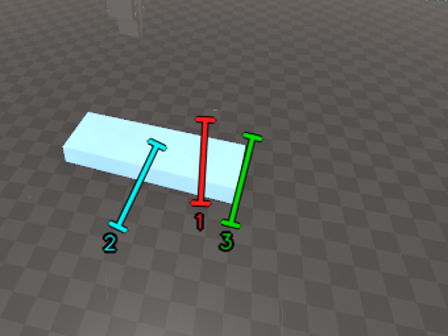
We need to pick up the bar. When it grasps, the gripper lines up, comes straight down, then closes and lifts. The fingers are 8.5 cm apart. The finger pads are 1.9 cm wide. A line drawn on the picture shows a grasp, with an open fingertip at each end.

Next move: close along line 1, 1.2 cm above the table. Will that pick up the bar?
Yes.
